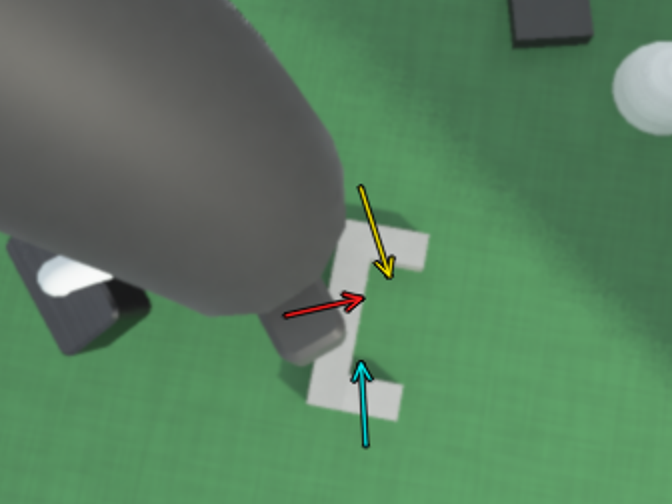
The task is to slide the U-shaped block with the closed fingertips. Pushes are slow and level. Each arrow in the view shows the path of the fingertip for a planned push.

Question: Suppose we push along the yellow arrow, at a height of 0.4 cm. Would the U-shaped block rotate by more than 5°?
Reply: Yes.
